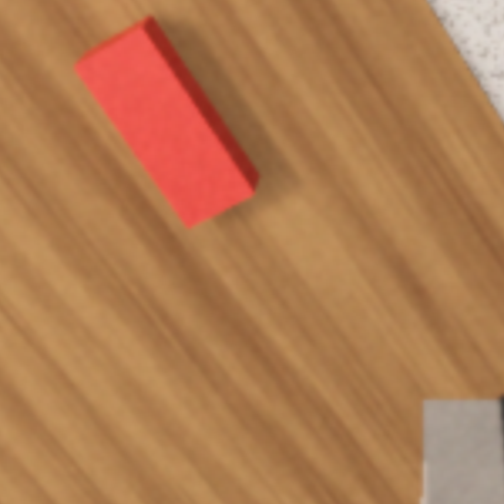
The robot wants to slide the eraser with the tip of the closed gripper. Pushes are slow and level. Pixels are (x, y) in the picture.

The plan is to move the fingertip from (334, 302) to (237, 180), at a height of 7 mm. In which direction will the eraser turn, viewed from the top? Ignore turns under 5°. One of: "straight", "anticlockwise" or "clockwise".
straight
